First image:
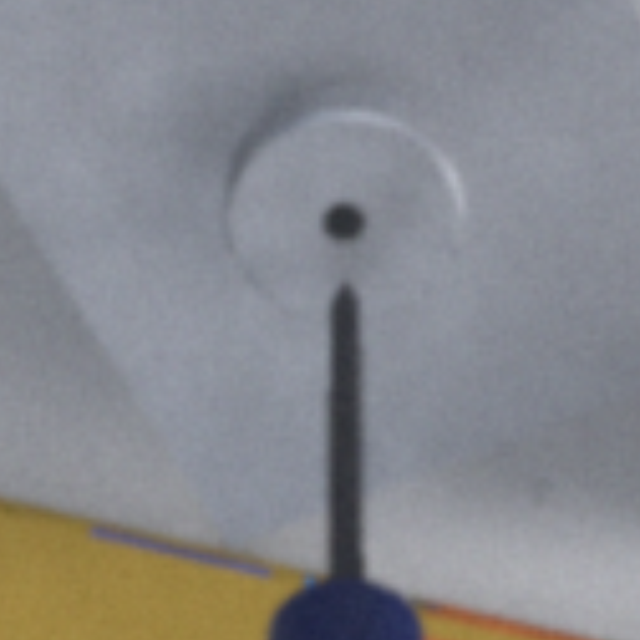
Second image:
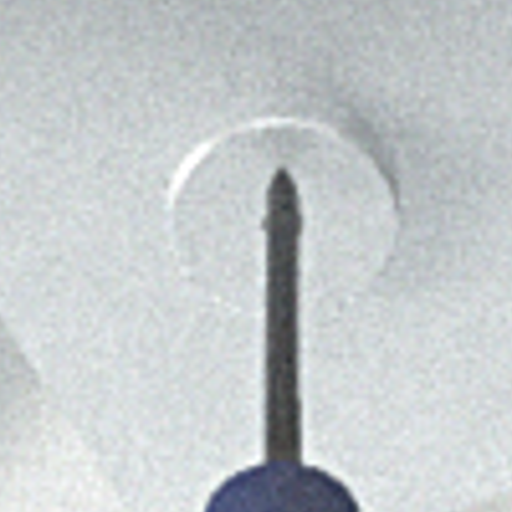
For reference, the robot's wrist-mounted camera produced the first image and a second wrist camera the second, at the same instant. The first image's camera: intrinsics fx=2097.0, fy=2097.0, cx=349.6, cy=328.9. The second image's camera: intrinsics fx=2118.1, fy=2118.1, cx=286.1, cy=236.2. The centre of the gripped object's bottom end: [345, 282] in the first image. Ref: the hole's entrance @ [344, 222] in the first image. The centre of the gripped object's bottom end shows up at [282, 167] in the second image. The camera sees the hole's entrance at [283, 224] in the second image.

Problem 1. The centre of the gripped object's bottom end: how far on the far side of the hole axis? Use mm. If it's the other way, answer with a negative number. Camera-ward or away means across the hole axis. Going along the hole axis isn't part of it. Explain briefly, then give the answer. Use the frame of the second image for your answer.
The second image: leading end at [282, 167], hole at [283, 224]
The first image: leading end at [345, 282], hole at [344, 222]
Let g be the gap along the axis, d the offset away from the second image's camera, and s the offset to the right in the second image
s ≈ -0.1 mm
In the second image it looks -3.9 mm out along the axis: 0.53 g + 0.85 d = -3.9
In the first image it looks 4.2 mm out along the axis: 0.49 g - 0.87 d = 4.2
Solving: g = 0.2 mm, d = -4.7 mm
So: -4.7
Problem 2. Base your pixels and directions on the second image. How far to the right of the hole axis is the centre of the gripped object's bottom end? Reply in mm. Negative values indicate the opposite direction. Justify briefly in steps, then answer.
Leading end at [282, 167], hole at [283, 224]
Gap along the axis ≈ 0.1 mm
Pushed straight in, it lands at [282, 166]
Its miss has a component of 1.6 px to the left
Scale that way ≈ 14.34 px/mm
Offset = 1.6 / 14.34 = 0.1 mm
So: -0.1
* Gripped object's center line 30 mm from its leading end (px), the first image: [345, 547]
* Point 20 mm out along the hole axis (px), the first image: [343, 382]
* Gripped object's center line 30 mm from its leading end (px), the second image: [282, 432]
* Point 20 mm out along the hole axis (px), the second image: [283, 393]
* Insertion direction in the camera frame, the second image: [0.00, -0.53, 0.85]
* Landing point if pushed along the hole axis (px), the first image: [345, 281]
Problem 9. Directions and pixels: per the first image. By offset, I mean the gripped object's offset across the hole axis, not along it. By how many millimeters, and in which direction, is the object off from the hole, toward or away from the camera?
4.7 mm away from the camera
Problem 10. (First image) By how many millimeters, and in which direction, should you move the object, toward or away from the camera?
4.7 mm toward the camera
